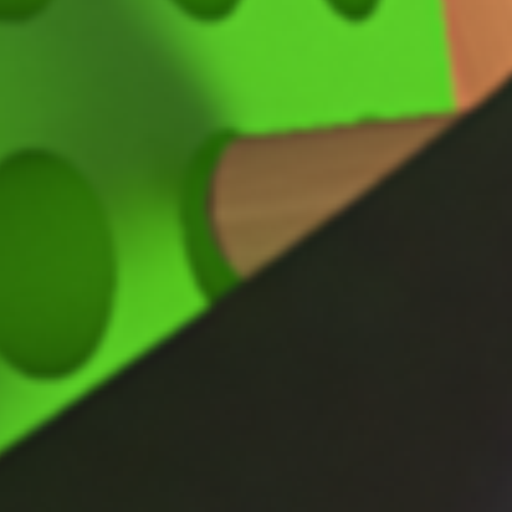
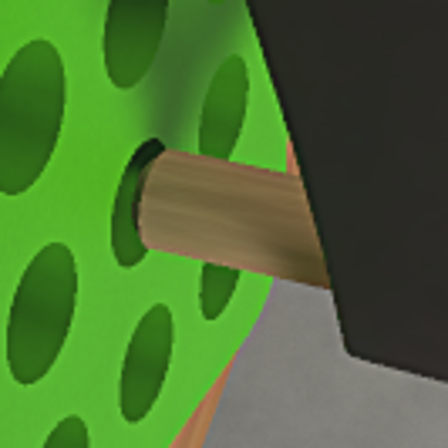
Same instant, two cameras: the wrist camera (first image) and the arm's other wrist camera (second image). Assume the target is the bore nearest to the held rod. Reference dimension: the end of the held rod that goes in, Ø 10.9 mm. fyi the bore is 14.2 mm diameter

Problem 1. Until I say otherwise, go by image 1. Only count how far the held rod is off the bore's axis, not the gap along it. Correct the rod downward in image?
Yes

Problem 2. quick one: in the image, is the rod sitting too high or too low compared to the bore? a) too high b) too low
a

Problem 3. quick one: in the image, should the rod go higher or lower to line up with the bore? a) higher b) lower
b
